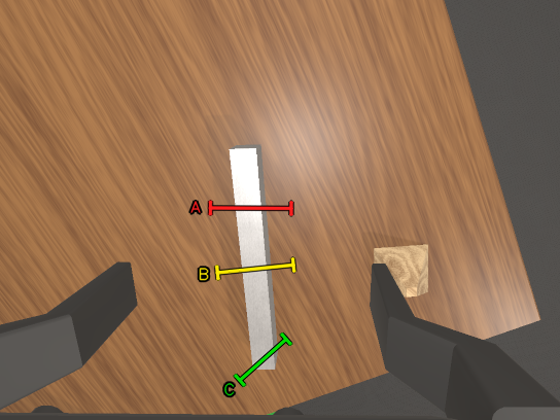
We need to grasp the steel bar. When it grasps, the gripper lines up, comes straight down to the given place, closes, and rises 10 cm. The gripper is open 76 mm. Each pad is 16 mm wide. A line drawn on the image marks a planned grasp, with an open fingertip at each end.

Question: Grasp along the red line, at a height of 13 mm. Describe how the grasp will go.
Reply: It swings in the fingers, since they grip too far from its center of mass.
